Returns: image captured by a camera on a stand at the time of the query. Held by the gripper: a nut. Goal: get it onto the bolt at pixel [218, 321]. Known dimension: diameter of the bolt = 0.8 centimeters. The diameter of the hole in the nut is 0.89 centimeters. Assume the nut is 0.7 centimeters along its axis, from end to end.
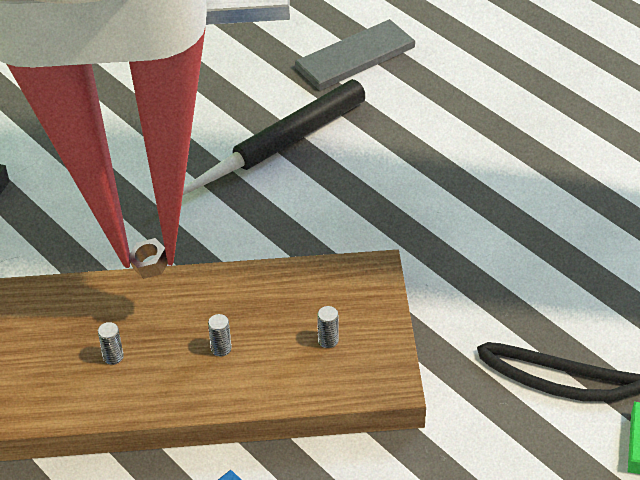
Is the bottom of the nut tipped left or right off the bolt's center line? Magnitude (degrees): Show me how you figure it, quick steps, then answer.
Bottom at (152, 264)
10 mm back along its center line: (143, 247)
If it were straight, that would be at (149, 246)
The difference has a component of 6.3 px left
At about 2.72 px/mm, that's 6.3 / 2.72 = 2.3 mm
Its back end leans asin(2.3 / 10) = 13° that way, so its bottom points right
Final answer: right, 13°
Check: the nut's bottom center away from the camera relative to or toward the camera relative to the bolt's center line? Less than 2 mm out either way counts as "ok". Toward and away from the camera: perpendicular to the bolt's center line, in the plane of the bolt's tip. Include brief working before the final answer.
Bottom at (152, 264), bolt at (218, 321)
Gap along the axis ≈ 12.7 mm
Pushed straight on, it lands at (155, 286)
Its miss has a component of 42.8 px away from the camera
Scale that way ≈ 1.99 px/mm
Offset = 42.8 / 1.99 = 21.5 mm
Final answer: away
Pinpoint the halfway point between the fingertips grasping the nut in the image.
(149, 261)
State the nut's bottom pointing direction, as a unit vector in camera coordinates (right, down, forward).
[0.24, 0.64, 0.73]
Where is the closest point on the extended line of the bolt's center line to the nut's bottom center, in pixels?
(216, 299)
